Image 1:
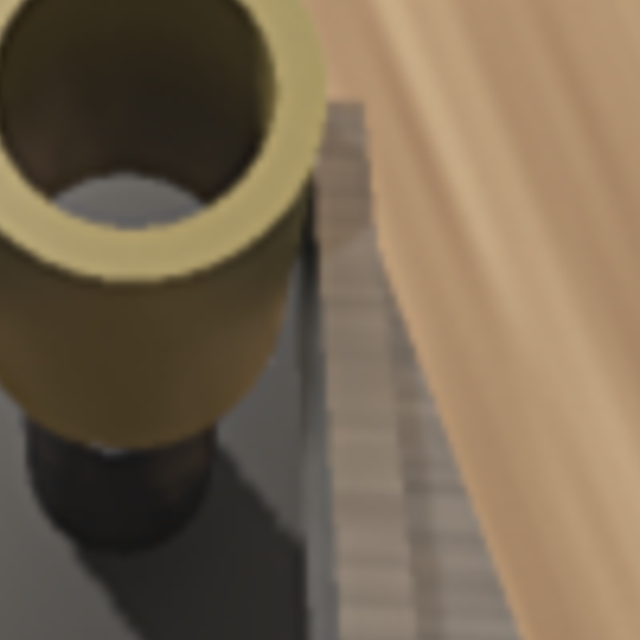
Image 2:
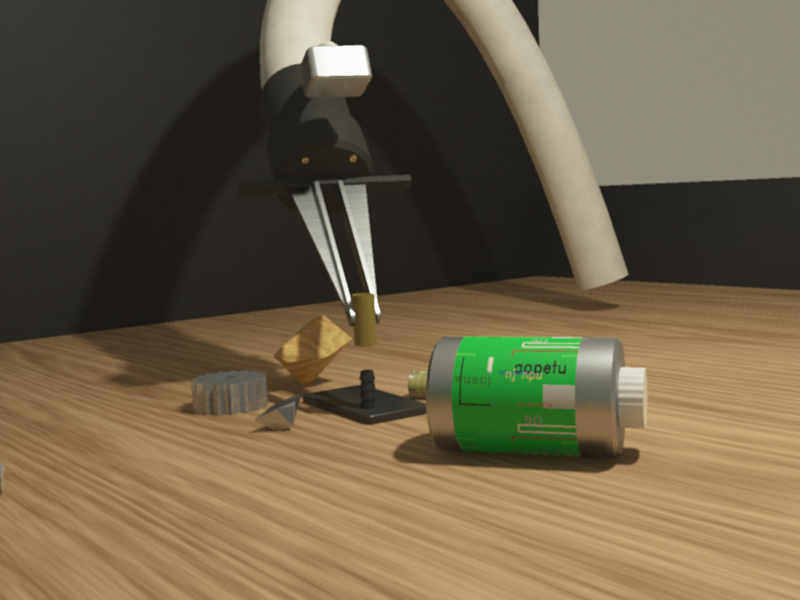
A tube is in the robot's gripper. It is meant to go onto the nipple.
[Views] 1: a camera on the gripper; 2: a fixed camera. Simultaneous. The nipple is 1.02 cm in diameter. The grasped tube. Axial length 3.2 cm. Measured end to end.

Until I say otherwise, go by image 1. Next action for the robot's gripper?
It's lined up and straight, so guide it straight on.

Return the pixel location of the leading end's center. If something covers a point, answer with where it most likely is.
[125, 291]

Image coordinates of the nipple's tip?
[122, 371]

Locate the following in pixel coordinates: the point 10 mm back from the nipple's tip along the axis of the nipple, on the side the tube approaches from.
[124, 325]

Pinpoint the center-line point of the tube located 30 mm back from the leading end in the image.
[131, 102]

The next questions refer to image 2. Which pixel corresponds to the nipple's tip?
[366, 370]

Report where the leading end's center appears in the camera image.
[365, 344]

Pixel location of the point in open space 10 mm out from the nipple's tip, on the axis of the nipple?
[366, 354]

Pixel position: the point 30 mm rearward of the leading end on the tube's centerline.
[363, 297]

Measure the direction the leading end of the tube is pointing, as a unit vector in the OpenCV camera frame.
[0.04, 0.99, 0.10]

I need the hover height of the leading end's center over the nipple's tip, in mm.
16.6 mm

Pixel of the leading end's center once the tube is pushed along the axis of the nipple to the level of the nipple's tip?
[366, 370]

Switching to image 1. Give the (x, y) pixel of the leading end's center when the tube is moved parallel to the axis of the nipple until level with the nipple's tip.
[122, 371]
